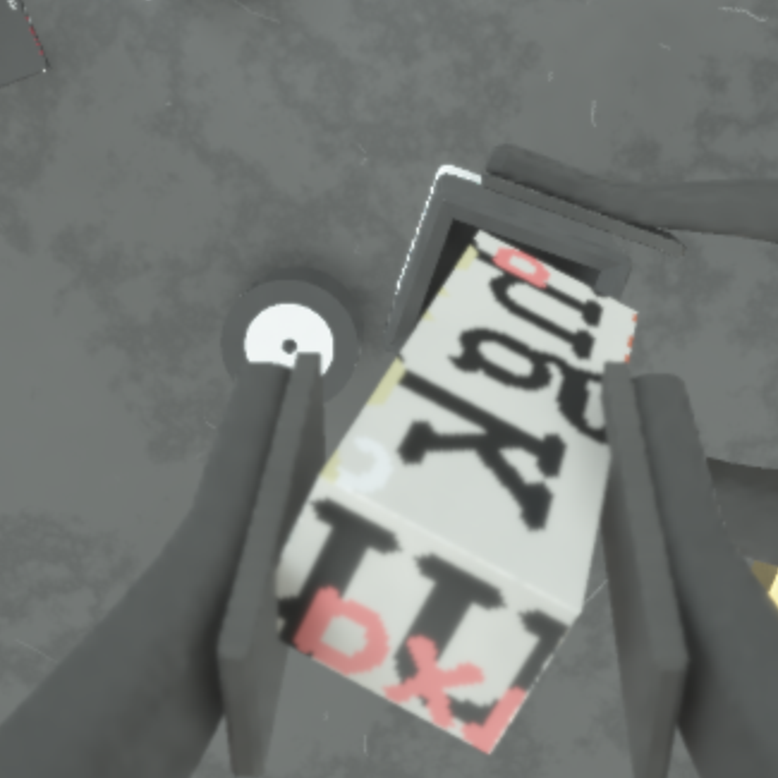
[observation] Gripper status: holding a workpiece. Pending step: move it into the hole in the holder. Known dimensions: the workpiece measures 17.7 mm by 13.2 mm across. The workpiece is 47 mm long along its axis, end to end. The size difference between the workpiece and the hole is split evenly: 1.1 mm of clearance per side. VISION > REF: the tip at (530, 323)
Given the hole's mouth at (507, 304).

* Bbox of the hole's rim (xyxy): [411, 220, 602, 385]
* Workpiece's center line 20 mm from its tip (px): (491, 416)
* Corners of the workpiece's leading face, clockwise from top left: (480, 230), (637, 311), (578, 412), (428, 334)
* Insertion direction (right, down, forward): [-0.02, -0.15, 0.99]
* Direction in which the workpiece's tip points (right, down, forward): [0.21, -0.32, 0.93]
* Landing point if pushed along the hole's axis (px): (518, 277)
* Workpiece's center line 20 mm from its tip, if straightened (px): (545, 378)
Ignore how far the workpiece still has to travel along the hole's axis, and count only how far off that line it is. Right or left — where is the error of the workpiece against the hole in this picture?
Right
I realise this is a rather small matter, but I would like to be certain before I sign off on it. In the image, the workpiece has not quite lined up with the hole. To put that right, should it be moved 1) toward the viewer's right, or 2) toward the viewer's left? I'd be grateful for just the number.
2
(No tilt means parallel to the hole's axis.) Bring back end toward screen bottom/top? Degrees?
Toward screen top, 10°
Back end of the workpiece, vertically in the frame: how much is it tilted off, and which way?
10°, down
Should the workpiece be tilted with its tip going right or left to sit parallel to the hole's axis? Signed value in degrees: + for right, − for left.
-13
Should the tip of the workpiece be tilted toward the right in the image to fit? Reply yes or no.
no
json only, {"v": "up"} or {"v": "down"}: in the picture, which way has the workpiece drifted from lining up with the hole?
{"v": "up"}
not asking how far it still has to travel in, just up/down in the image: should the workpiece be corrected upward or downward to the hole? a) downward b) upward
a
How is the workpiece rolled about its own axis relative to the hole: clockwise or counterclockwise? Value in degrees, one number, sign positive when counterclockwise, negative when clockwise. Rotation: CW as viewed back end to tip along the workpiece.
-6
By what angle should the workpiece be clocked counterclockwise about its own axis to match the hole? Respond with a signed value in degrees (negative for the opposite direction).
+6
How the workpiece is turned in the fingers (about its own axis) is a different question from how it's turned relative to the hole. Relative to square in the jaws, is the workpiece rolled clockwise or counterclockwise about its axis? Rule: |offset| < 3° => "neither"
Clockwise
